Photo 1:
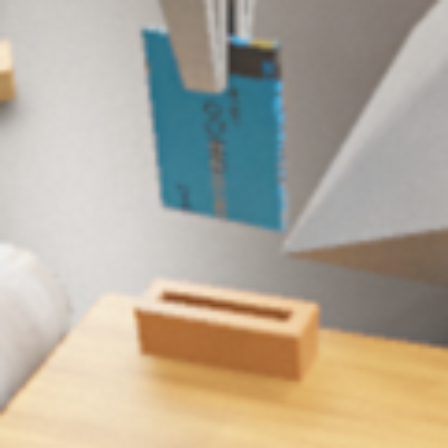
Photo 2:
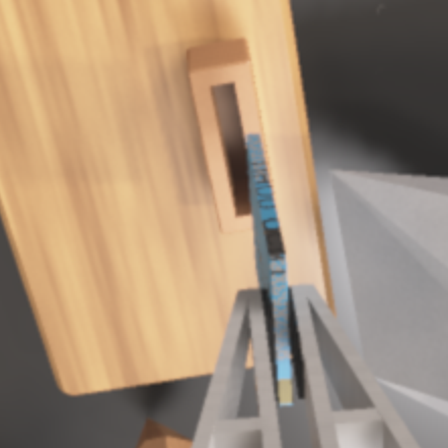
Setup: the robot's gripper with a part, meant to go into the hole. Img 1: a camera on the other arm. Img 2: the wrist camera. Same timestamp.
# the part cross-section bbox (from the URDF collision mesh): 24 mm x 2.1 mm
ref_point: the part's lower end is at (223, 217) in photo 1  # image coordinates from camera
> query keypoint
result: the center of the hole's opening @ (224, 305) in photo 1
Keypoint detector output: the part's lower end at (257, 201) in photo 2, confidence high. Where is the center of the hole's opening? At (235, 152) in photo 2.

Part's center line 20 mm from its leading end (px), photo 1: (214, 108)
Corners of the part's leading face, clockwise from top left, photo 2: (245, 133), (259, 132), (268, 263), (255, 265)
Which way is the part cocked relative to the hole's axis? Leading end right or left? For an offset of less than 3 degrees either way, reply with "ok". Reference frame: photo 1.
ok
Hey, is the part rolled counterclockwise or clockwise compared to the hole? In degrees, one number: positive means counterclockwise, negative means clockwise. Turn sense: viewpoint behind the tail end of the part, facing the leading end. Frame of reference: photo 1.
-6
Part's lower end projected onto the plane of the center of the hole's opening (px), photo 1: (230, 298)
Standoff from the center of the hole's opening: 17 mm
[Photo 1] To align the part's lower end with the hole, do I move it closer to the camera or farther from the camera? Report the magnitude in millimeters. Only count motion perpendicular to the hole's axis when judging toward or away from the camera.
Closer, 2 mm
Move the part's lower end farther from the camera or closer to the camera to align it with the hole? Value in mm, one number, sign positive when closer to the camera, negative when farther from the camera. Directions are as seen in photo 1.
2
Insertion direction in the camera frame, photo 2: [-0.02, -0.45, 0.89]
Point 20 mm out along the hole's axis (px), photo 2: (241, 214)
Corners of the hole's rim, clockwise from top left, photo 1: (164, 289), (295, 310), (287, 323), (154, 301)
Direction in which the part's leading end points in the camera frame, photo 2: [-0.04, -0.45, 0.89]
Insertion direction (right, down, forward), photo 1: [0.04, 0.75, 0.66]
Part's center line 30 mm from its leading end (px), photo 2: (280, 323)
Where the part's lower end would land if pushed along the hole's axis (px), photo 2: (250, 150)
